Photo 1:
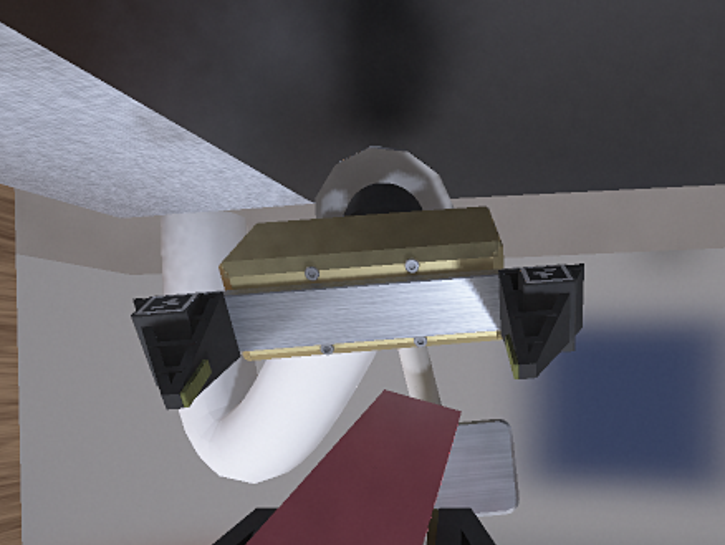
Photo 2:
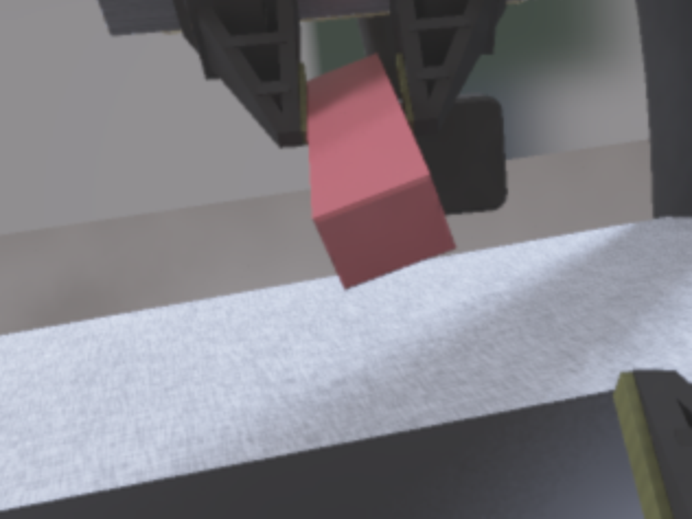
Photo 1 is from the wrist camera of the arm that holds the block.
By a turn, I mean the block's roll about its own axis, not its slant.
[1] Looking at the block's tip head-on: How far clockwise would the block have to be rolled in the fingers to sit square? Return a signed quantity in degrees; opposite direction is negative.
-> 16

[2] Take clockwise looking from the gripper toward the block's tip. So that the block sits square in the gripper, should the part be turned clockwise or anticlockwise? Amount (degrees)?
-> anticlockwise, 16 degrees

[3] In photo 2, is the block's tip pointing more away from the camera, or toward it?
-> toward

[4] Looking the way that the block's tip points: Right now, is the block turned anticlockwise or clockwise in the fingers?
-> clockwise

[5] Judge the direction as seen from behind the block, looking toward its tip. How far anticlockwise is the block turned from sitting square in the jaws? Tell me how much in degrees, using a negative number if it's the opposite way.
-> -16
